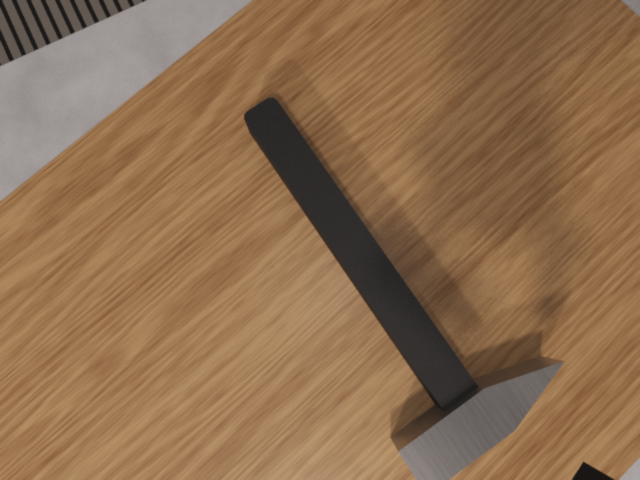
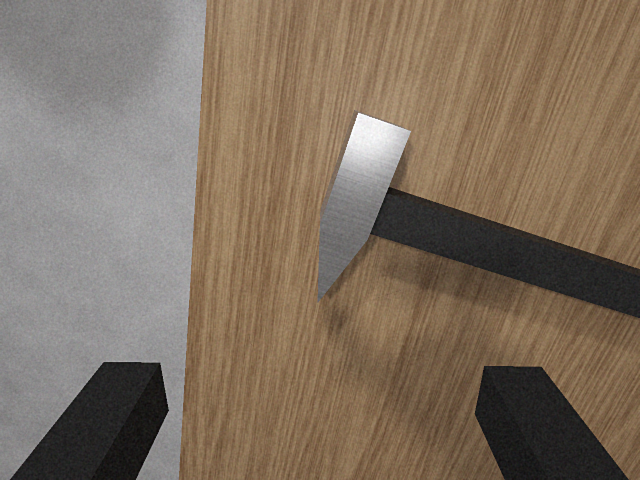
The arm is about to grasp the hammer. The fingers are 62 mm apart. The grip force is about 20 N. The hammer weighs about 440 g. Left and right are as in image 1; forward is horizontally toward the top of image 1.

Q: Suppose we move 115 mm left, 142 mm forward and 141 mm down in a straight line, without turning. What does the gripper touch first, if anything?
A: The hammer
